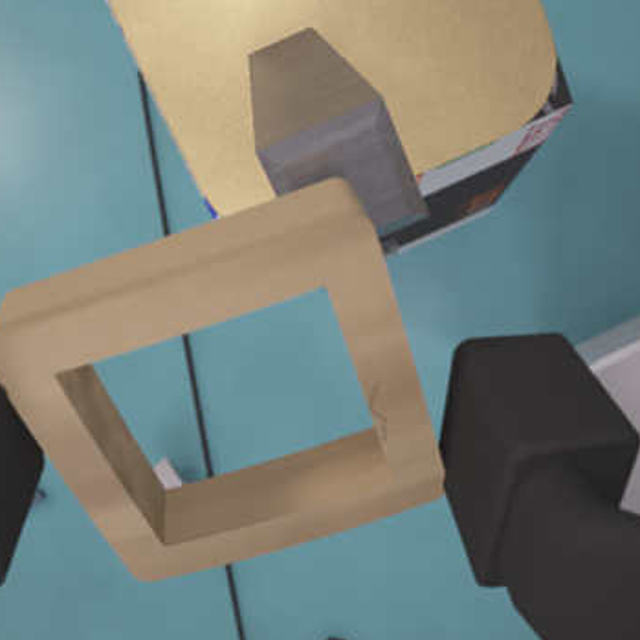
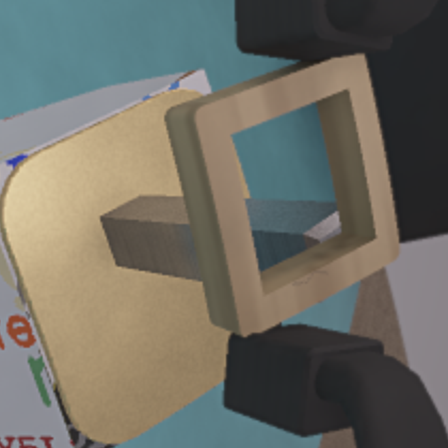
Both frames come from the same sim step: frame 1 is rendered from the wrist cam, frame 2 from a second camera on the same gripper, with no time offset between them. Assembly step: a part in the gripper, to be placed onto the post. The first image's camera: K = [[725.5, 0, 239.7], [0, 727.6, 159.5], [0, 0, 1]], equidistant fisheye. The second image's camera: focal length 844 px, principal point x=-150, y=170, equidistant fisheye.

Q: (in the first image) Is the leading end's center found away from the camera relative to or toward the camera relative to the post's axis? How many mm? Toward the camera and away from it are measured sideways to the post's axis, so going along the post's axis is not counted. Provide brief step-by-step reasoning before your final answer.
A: The first image: leading end at x=230, y=380, post at x=347, y=190
The second image: leading end at x=274, y=186, post at x=343, y=252
Let g be the gap along the axis, d the offset away from the first image's camera, and s the offset to the right in the first image
s ≈ -11.0 mm
In the first image it looks 10.1 mm out along the axis: 0.34 g + 0.9 d + 0.28 s = 10.1
In the second image it looks -9.7 mm out along the axis: 0.74 g - 0.66 d + 0.16 s = -9.7
Solving: g = 1.7 mm, d = 14.0 mm
=> away, 14.0 mm
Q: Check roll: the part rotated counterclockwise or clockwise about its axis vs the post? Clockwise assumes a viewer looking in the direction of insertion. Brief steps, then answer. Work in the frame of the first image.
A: Across its leading end, its midline runs from x=76, y=425 to x=394, y=323
Matched to the post, that would run from x=82, y=434 to x=390, y=312
So it's rolled about 5° clockwise
=> clockwise
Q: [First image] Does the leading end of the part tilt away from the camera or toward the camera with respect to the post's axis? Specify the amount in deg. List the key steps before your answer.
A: Leading end at x=230, y=380
10 mm back along its center line: x=237, y=465
If it were straight, that would be at x=228, y=458
The difference has a component of 8.4 px away from the camera
At about 11.05 px/mm, that's 8.4 / 11.05 = 0.8 mm
Its tail end leans asin(0.8 / 10) = 5° that way, so its leading end points toward the camera
=> toward, 5°
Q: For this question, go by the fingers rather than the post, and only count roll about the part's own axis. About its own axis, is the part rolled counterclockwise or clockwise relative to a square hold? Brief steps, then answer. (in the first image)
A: Across its leading end, its midline runs from x=76, y=425 to x=394, y=323
Square in the fingers, that would run from x=59, y=381 to x=398, y=370
So it's rolled about 20° counterclockwise
=> counterclockwise
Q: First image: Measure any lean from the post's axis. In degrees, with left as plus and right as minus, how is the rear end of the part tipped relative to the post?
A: -3°
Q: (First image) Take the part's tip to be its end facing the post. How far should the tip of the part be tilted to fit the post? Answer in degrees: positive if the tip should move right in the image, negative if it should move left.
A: +3°
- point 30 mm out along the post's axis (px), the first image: x=455, y=440
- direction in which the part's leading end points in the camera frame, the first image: [-0.06, -0.34, 0.94]
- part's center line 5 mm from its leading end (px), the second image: x=299, y=188
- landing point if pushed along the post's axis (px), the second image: x=266, y=185
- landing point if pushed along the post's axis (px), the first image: x=230, y=368
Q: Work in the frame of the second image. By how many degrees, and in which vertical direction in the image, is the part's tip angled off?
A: 4° up
